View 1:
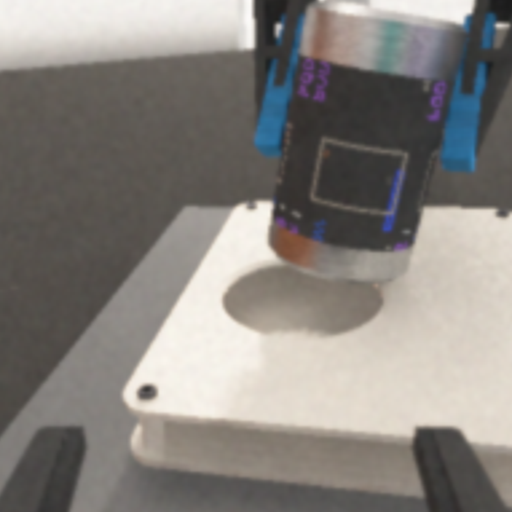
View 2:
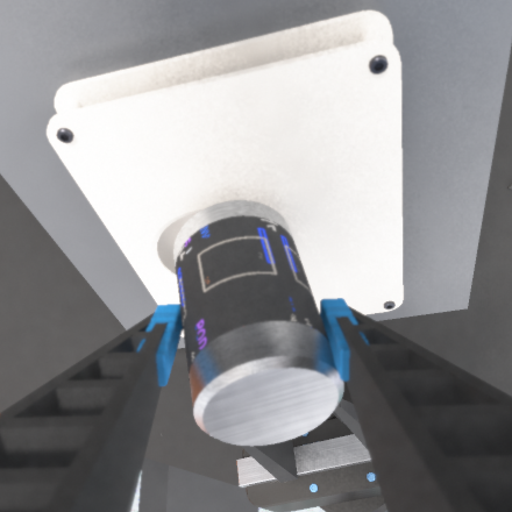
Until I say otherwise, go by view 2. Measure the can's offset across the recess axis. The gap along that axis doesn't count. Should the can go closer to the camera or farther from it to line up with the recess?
Farther

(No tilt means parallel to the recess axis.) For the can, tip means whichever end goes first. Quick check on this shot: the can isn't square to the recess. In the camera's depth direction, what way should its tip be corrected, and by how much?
Toward the camera, 9°

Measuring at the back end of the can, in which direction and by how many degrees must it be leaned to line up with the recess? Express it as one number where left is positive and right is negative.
+8°

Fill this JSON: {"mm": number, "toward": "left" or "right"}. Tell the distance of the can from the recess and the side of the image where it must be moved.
{"mm": 5.1, "toward": "left"}
